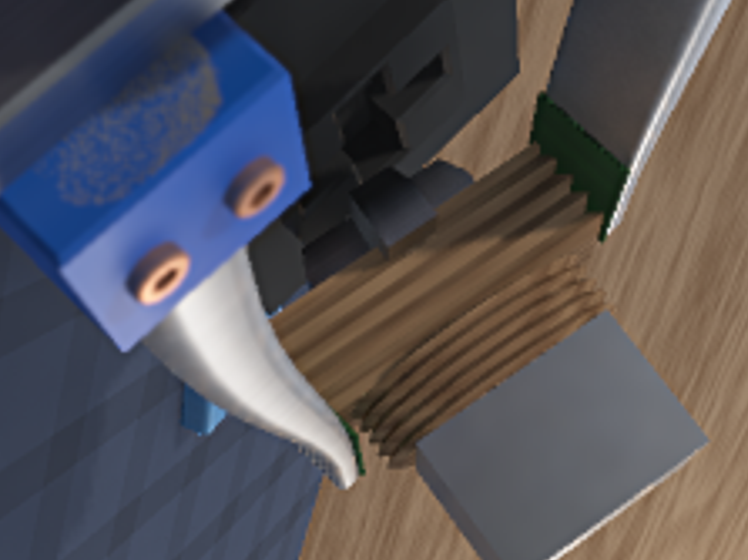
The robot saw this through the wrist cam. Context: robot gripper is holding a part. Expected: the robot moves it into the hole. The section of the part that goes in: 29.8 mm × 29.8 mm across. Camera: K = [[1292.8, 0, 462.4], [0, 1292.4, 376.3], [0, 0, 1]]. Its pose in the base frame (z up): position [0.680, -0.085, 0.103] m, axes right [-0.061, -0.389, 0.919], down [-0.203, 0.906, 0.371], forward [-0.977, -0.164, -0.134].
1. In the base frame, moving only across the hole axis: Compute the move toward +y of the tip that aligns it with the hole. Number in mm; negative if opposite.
-6.8
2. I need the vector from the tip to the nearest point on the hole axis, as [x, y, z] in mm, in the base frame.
[10.6, -6.8, 2.7]
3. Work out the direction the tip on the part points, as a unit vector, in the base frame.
[0.02, -0.51, -0.86]
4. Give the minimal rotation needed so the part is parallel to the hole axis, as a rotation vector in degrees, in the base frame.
[9, 1, 0]
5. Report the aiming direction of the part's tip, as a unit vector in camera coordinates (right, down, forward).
[-0.59, -0.79, 0.18]
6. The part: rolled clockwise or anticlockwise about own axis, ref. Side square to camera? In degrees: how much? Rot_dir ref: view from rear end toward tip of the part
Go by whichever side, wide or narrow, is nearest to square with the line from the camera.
12 degrees clockwise
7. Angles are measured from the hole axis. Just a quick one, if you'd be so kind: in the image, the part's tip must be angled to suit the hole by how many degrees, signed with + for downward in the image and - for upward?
+9°
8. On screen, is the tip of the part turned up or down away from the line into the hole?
up
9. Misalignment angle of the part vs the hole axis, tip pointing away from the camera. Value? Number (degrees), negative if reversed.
1
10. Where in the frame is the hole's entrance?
(375, 133)
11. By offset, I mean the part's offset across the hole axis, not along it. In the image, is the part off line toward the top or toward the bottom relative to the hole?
Toward the bottom
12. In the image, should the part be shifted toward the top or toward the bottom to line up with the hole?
Toward the top
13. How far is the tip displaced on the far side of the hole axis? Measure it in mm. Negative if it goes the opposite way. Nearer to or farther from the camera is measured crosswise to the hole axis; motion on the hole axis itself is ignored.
9.2
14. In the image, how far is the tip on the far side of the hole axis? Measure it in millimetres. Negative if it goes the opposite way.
9.2
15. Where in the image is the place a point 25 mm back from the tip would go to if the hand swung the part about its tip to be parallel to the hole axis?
(487, 319)
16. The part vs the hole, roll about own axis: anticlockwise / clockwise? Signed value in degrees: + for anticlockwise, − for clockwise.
-6
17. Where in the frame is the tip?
(371, 211)
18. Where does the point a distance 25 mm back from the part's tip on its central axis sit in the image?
(467, 337)
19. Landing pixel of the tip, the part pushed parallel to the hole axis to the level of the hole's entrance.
(350, 192)
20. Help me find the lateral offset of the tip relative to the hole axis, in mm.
12.8
